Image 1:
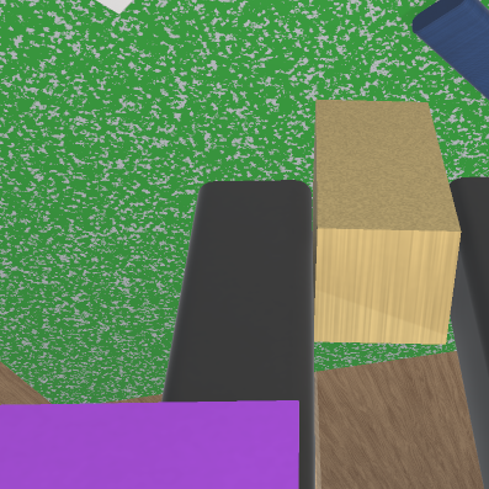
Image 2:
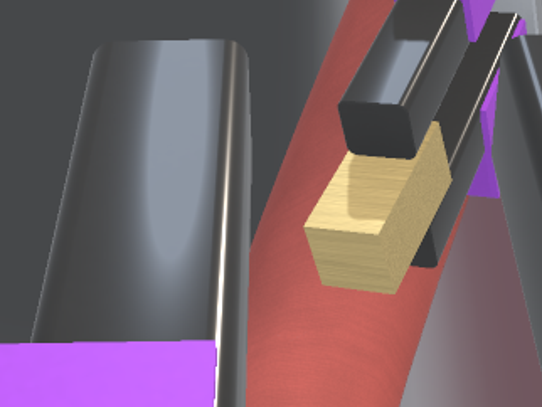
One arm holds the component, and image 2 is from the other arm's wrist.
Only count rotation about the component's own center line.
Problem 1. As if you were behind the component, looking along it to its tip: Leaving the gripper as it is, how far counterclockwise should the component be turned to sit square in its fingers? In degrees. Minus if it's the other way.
2

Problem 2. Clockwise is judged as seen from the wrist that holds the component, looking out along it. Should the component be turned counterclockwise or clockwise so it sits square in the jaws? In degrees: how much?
2 degrees counterclockwise

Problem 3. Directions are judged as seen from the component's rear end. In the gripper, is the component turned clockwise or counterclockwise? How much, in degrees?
2 degrees clockwise
